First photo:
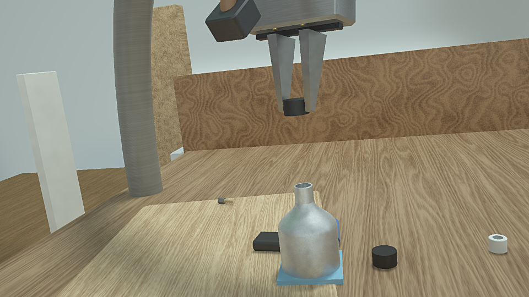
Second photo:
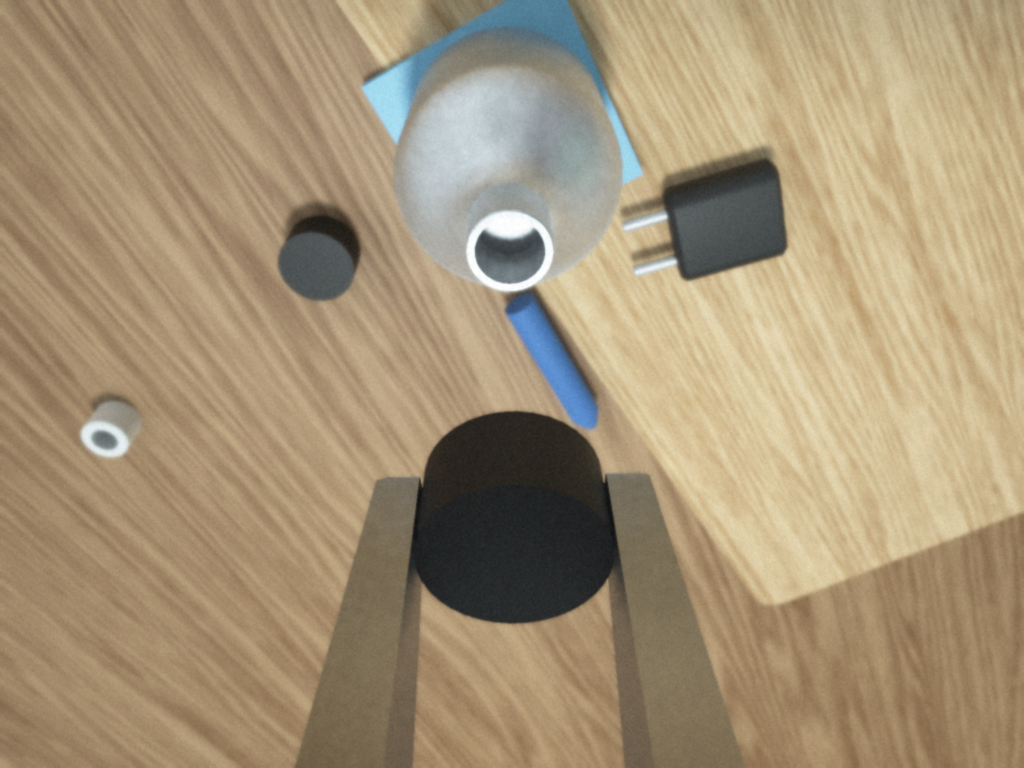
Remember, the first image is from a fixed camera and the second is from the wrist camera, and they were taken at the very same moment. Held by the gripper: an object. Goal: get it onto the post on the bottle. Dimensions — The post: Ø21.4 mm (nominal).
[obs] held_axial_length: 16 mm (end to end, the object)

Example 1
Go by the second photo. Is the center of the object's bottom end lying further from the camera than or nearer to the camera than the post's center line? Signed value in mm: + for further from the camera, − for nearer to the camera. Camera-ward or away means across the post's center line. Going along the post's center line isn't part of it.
+1.0
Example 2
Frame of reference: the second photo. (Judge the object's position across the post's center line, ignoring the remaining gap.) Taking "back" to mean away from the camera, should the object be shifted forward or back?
forward
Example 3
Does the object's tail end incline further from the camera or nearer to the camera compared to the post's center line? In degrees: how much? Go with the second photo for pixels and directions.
0°
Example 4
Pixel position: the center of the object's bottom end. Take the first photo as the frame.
x=296, y=114
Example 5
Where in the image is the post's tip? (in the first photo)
x=303, y=185
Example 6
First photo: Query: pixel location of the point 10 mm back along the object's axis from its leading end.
x=295, y=104
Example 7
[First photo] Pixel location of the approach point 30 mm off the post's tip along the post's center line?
x=300, y=159
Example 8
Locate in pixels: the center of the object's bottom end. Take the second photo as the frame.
x=513, y=480
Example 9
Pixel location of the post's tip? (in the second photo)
x=509, y=252
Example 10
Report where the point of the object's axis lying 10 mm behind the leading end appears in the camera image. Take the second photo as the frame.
x=513, y=527
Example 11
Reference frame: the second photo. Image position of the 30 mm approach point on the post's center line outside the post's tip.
x=511, y=314
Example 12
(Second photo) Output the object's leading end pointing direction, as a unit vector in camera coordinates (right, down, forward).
[-0.01, -0.57, 0.82]
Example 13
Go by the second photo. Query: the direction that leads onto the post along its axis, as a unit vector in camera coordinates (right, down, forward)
[-0.01, -0.57, 0.82]
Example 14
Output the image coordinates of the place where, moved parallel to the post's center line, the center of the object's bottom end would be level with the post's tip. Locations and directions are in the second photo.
x=508, y=256
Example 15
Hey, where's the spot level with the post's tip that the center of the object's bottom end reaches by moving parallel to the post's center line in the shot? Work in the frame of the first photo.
x=303, y=185
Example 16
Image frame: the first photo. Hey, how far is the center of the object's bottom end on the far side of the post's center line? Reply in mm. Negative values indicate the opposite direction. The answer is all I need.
+0.7
